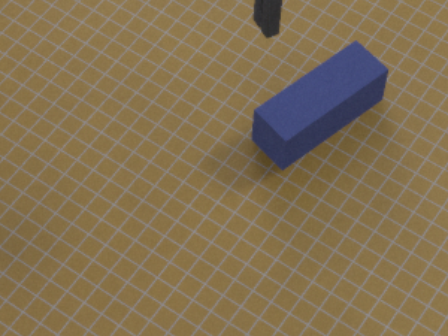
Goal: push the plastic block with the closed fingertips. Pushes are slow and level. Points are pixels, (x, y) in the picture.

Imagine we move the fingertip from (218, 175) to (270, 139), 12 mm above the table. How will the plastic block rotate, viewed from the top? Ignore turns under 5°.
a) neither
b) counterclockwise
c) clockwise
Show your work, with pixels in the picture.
In the picture, it goes mostly right.
The center of mass is at (319, 104).
The push's line passes through the center of mass.
Pushing right, through the center of mass, slides it with almost no turn.
Answer: a
